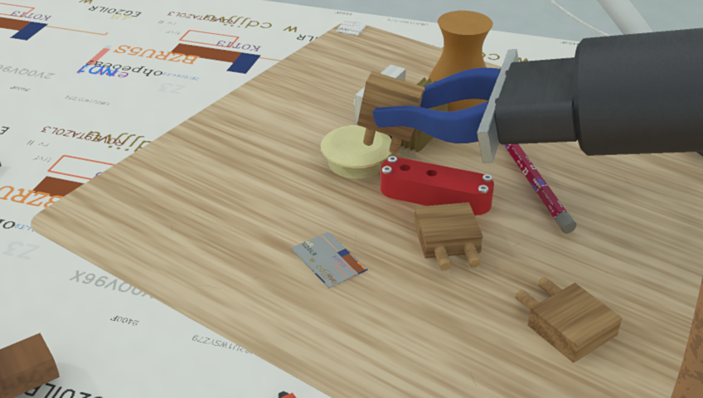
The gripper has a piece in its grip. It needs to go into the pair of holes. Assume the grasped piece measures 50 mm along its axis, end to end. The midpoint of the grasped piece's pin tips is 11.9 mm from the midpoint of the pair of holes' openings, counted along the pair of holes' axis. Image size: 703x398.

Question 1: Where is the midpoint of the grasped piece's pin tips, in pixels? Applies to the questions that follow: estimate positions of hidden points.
[380, 147]
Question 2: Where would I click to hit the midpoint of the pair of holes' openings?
[418, 170]
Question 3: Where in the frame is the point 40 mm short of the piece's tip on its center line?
[392, 97]
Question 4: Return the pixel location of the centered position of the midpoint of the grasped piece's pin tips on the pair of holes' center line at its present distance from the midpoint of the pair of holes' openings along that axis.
[419, 155]
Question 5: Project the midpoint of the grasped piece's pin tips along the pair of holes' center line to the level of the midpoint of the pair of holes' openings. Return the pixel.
[380, 162]
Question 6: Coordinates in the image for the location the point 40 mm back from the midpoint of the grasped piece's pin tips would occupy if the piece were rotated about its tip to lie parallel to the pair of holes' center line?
[382, 93]
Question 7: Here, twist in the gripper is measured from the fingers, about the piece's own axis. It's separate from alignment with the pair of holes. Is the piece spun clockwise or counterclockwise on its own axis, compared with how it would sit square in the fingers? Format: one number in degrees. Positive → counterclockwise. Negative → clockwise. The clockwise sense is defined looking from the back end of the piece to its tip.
1
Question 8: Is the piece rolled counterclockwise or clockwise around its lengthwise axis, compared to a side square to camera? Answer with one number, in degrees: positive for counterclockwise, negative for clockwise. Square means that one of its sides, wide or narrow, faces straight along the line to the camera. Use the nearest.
-8
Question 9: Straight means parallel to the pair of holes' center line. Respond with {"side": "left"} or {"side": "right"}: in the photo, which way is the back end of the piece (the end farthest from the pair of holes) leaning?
{"side": "right"}
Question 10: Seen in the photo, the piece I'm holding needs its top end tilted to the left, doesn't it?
Yes
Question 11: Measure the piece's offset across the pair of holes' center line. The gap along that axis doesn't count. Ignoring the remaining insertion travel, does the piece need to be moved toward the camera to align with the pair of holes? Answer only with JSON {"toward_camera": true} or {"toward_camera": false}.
{"toward_camera": true}
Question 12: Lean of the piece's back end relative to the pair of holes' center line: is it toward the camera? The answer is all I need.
Yes
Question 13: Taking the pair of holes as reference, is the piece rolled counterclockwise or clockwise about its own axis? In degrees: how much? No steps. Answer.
Counterclockwise, 2°
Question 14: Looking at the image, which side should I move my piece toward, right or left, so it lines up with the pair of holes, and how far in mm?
Right, 24.7 mm
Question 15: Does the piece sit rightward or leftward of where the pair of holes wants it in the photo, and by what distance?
Leftward, 24.7 mm
